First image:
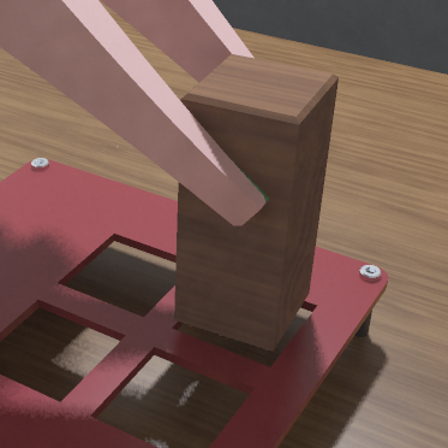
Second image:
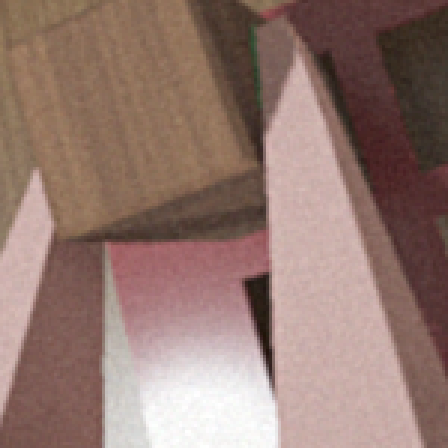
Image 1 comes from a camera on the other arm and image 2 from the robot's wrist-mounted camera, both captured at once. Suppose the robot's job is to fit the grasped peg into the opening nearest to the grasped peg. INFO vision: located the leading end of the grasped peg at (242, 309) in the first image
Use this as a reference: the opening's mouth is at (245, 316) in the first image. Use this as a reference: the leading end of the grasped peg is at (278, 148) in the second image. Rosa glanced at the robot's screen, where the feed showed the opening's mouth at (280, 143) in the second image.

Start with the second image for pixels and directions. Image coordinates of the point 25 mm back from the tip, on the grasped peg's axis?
(234, 136)
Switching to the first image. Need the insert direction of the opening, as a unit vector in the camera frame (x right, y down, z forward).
[0.01, 0.79, 0.61]
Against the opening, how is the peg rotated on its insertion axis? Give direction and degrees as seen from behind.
Anticlockwise 5°
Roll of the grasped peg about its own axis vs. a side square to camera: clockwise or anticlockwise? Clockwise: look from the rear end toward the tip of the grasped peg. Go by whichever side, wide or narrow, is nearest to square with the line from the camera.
Clockwise
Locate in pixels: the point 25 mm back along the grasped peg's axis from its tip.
(249, 235)
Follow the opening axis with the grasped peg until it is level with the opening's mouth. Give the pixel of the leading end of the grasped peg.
(242, 315)
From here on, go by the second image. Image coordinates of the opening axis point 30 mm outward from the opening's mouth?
(231, 126)
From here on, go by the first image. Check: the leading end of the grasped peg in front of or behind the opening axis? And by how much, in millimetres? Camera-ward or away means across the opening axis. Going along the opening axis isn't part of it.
1 mm behind
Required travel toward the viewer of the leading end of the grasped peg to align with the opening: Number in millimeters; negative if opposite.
1
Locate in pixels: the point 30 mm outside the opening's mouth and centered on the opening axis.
(251, 228)
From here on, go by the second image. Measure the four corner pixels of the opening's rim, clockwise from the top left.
(193, 97), (329, 49), (375, 190), (228, 235)
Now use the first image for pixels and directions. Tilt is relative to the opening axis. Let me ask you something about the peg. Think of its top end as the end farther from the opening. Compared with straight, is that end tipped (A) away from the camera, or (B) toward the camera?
A
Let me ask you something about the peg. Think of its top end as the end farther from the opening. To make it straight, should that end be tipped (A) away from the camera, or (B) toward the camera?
B
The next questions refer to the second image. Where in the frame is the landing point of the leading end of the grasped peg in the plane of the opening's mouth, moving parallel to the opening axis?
(281, 148)
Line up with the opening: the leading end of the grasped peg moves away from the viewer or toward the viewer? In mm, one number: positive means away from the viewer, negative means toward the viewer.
1
